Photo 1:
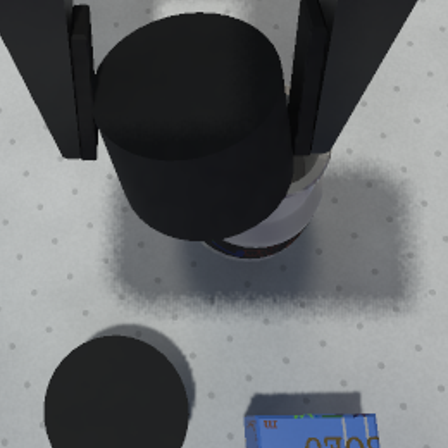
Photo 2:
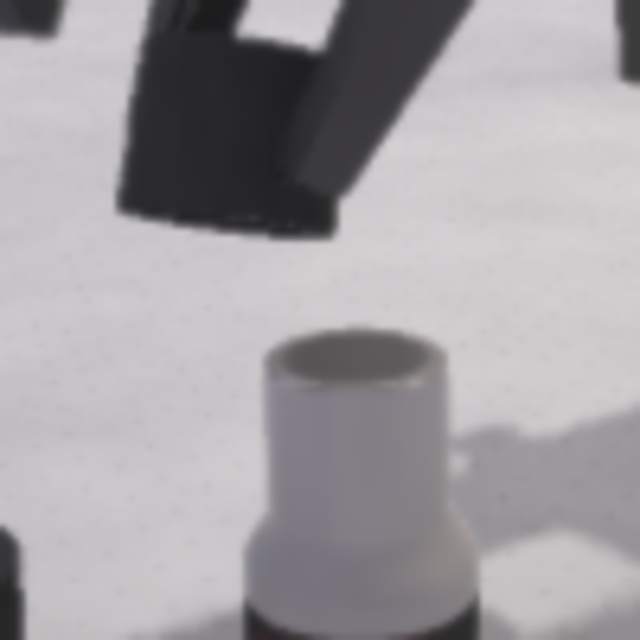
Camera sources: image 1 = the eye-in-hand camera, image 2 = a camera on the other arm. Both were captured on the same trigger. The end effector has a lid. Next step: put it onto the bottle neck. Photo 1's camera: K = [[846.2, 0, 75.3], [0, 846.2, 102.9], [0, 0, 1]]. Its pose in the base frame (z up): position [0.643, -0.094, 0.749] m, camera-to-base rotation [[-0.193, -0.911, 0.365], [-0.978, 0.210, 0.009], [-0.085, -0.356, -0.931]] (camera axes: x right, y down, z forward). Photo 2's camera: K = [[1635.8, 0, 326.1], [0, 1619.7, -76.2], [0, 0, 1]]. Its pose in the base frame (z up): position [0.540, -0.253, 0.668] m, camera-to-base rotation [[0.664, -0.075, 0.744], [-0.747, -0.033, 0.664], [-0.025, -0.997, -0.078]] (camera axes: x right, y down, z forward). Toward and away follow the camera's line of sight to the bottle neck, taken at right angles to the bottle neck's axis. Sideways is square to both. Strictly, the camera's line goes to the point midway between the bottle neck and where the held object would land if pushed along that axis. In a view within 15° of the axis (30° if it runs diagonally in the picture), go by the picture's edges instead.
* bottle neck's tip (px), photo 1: [268, 137]
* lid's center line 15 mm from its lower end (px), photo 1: [191, 110]
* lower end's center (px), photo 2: [225, 225]
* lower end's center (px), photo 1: [206, 167]
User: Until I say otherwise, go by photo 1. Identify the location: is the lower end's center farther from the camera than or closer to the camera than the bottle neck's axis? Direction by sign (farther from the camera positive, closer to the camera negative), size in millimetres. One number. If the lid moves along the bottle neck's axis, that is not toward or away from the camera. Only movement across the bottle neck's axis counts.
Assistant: -13.8
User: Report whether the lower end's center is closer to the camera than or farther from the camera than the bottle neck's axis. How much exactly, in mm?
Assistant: 13.8 mm closer
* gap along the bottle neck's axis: 15.7 mm
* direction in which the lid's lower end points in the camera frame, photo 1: [0.26, 0.63, 0.73]
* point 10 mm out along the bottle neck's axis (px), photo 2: [353, 277]
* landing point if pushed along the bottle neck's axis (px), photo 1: [201, 192]
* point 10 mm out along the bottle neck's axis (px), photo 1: [276, 119]
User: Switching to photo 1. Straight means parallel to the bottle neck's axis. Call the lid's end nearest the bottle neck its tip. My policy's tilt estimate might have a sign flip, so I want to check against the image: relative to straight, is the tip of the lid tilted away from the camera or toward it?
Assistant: The tip is tilted toward the camera.
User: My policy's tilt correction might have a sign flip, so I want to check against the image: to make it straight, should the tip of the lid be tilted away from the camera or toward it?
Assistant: The tip should be tilted away from the camera.
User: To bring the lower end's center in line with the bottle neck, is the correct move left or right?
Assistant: right
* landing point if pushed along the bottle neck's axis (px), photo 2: [228, 348]
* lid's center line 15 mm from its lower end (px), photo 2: [241, 107]
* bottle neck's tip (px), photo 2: [355, 356]
